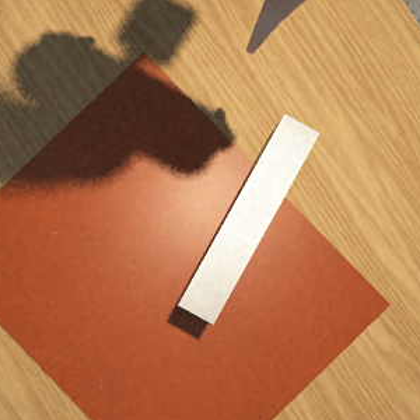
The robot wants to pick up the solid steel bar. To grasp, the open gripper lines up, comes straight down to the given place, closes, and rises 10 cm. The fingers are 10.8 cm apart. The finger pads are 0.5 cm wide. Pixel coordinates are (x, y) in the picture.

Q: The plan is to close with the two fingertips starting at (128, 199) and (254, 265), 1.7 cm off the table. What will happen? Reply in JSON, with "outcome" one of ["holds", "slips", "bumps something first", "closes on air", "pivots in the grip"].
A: {"outcome": "pivots in the grip"}
